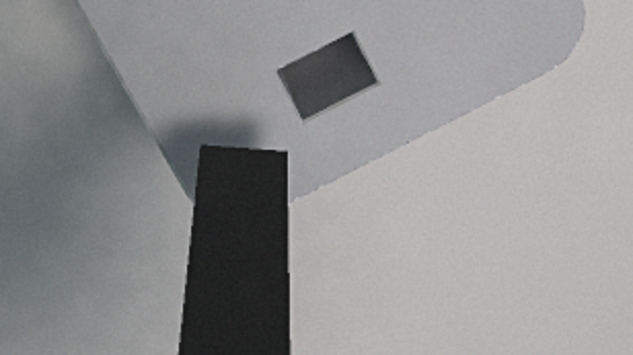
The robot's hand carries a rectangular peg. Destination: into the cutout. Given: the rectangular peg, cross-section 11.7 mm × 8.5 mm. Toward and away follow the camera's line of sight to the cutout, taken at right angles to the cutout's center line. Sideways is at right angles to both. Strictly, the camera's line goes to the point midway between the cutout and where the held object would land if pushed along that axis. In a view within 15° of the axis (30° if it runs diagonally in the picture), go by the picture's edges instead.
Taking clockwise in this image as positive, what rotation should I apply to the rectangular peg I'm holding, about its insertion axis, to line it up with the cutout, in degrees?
-29°
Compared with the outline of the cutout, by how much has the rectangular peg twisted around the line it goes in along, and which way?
Clockwise, 29°.
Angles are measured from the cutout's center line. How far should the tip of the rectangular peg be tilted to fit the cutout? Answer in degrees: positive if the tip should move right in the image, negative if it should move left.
-11°
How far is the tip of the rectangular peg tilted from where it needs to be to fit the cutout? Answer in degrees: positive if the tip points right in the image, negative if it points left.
+11°
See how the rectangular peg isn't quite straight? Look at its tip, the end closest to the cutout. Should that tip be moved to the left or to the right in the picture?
Left
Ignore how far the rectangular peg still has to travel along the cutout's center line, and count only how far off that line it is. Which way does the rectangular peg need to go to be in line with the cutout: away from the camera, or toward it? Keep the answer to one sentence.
It needs to go toward the camera.
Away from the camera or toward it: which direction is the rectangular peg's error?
Away from the camera.
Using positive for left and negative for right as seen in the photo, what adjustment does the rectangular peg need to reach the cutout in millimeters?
-16.0 mm
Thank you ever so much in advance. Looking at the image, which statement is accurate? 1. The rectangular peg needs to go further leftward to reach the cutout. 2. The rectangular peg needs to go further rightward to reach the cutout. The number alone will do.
2
